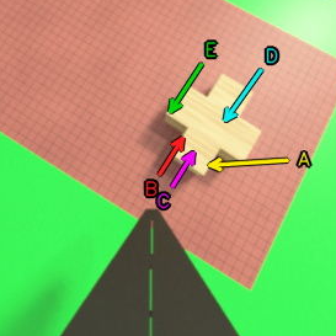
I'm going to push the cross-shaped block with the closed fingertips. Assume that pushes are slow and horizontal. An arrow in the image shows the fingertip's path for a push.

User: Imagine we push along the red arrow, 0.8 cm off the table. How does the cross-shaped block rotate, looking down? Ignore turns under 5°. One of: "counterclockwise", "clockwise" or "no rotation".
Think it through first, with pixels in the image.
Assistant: The push goes from (159, 174) to (182, 138).
In the image, it goes mostly up.
The center of mass is at (209, 125).
The push's line passes left of the center of mass.
Pushing up, left of the center of mass, turns it clockwise.
Answer: clockwise
